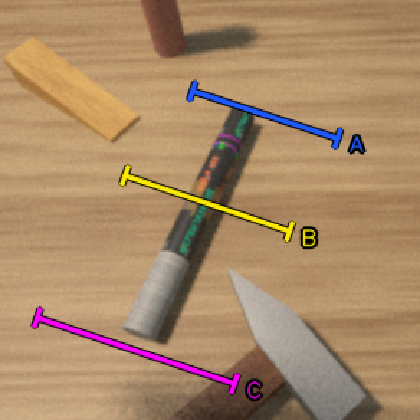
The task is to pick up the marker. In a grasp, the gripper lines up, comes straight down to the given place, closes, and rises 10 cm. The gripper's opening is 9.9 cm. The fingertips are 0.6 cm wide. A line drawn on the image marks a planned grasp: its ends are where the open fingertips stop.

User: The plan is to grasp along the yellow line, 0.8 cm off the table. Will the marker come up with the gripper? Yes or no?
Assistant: Yes
